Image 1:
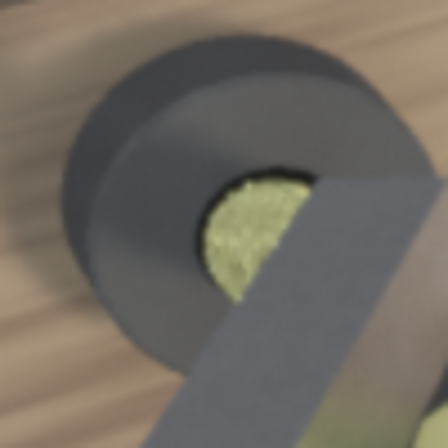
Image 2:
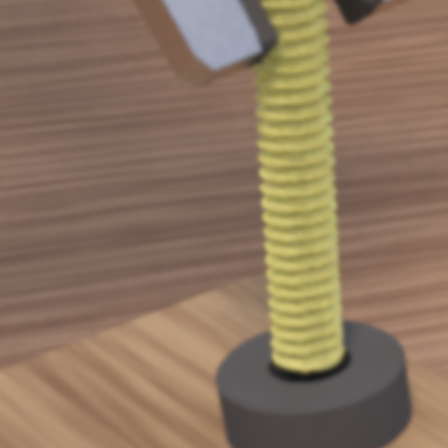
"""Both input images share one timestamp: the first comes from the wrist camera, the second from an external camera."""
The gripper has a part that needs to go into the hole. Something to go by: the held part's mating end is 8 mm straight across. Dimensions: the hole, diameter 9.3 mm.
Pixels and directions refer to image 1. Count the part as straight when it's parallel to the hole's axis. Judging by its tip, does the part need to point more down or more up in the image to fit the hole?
up
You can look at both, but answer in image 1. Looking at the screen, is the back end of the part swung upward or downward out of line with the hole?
upward
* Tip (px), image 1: (270, 240)
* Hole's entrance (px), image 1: (274, 236)
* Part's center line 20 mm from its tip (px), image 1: (360, 342)
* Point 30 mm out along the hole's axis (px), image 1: (426, 444)
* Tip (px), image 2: (308, 357)
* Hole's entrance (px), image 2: (309, 362)
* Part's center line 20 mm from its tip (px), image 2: (298, 184)
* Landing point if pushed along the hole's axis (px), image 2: (308, 361)
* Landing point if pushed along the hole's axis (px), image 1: (268, 237)
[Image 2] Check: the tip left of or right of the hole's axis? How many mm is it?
0.1 mm left
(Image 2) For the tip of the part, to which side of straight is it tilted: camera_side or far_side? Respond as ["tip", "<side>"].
["tip", "camera_side"]
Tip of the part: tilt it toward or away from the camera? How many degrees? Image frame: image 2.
Away, 2°
